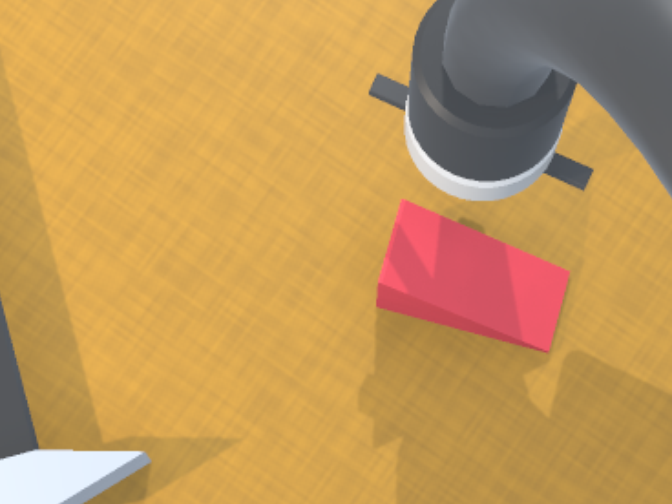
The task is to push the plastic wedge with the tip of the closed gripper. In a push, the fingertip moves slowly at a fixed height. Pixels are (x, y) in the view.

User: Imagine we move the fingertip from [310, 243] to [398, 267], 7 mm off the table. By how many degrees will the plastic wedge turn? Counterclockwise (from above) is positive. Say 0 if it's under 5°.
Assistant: 0
